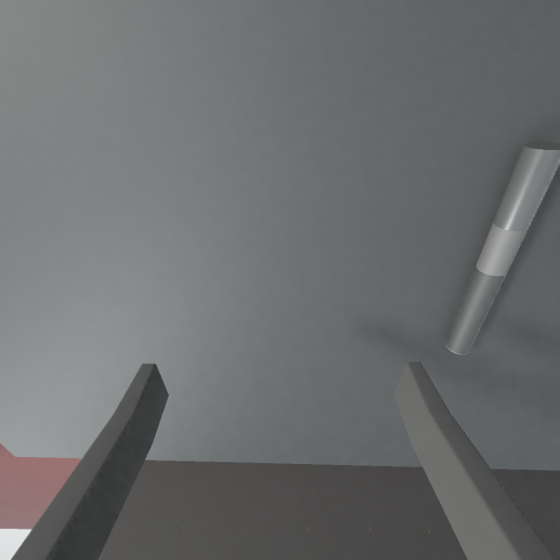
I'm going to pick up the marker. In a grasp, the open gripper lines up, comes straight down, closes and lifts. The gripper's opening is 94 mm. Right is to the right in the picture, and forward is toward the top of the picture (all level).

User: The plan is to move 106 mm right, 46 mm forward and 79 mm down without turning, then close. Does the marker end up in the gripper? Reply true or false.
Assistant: true

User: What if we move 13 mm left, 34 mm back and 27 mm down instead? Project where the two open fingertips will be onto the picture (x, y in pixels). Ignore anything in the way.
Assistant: [170, 374] and [344, 373]

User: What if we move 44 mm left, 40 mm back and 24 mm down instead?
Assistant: [113, 385] and [286, 384]
